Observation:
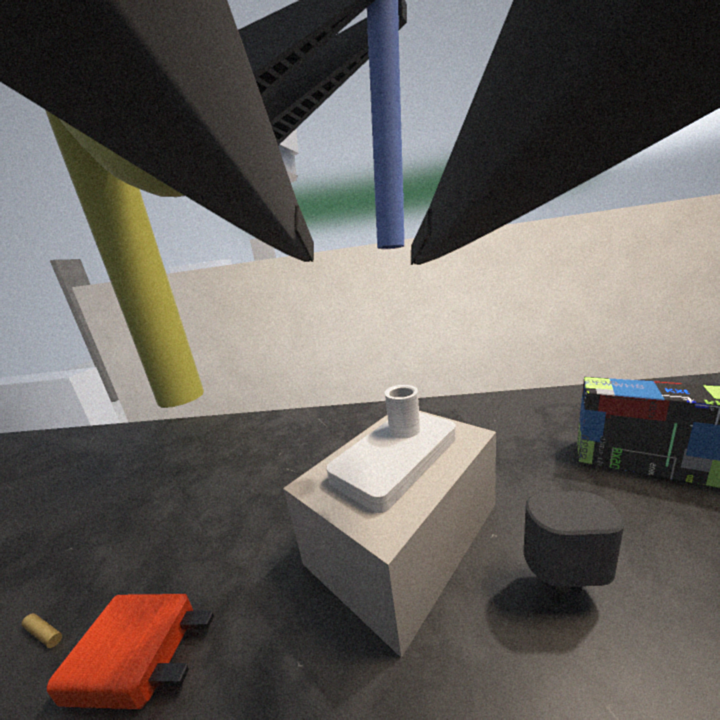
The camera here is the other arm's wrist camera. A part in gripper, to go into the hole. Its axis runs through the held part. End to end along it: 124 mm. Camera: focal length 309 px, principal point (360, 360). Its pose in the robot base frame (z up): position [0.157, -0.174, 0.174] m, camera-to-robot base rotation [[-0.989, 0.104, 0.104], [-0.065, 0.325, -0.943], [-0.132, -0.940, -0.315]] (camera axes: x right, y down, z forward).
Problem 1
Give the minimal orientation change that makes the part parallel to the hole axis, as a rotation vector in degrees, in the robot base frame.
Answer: [-8, 4, 0]
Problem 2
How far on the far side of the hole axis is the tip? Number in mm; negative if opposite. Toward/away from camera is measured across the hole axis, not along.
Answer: -2
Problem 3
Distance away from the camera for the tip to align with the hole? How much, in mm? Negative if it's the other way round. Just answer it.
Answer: +2
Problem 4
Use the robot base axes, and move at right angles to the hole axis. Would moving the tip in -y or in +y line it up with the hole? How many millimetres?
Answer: 2 mm -y
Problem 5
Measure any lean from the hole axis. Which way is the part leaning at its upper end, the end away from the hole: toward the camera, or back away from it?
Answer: Back away from it
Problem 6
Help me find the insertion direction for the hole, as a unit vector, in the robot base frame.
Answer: [0.00, 0.00, -1.00]
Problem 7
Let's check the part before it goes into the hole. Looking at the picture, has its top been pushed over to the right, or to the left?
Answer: Right
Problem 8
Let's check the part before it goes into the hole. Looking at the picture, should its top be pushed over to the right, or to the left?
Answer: Left
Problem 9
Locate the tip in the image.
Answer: (390, 247)
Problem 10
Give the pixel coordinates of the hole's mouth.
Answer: (400, 391)
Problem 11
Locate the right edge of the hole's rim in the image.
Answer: (413, 390)
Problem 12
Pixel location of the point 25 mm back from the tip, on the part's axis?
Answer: (389, 194)
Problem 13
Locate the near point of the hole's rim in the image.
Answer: (401, 396)
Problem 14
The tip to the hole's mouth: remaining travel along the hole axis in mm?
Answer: 82 mm
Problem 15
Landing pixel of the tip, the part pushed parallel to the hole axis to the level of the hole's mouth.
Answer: (404, 392)
